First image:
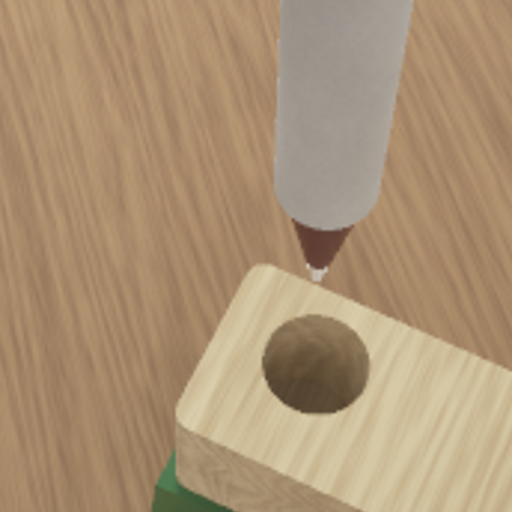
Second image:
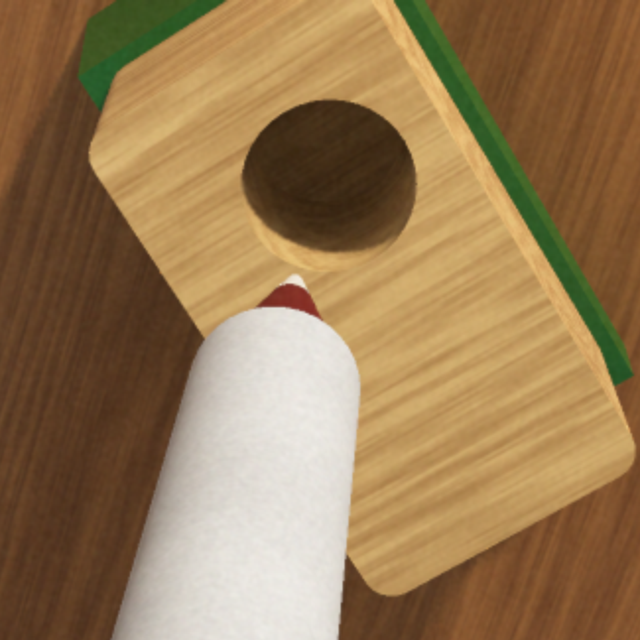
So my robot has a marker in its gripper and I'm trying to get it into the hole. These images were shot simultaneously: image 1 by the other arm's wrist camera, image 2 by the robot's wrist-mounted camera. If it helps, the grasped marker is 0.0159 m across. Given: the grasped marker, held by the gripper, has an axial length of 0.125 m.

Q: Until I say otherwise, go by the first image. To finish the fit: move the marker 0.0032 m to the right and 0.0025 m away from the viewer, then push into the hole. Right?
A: Not yet. Swing the marker's tail end 2° to the right and 2° away from the viewer, pivoting on its leading end. Then make that move, and slide it straight in.
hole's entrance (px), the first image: (316, 364)
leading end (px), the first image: (316, 277)
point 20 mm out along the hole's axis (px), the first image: (326, 320)
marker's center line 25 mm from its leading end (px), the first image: (324, 208)
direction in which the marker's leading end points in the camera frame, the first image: [-0.02, 0.46, 0.89]
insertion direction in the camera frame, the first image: [-0.07, 0.49, 0.87]
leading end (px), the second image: (294, 281)
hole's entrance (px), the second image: (328, 186)
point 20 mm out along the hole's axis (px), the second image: (330, 232)
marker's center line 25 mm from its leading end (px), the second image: (279, 360)
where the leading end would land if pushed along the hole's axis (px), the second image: (295, 183)
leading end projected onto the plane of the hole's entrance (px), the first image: (298, 371)
